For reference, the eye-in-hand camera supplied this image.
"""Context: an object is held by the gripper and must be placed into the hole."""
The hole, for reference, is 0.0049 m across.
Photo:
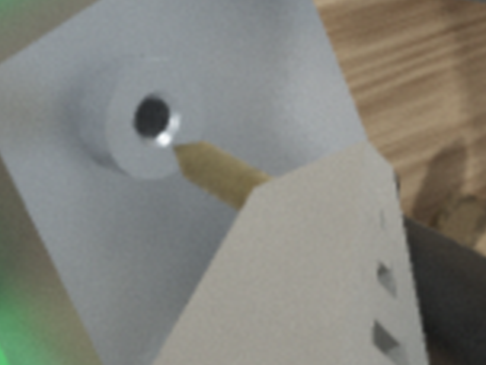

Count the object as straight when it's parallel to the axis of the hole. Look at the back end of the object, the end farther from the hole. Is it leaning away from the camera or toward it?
Toward it

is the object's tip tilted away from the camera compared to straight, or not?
yes

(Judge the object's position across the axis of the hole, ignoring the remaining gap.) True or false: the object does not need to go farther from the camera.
False

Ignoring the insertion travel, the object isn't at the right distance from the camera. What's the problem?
It's too close to the camera.

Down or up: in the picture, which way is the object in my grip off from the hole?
down

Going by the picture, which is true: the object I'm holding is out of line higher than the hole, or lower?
lower

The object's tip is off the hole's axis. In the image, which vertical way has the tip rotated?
Up
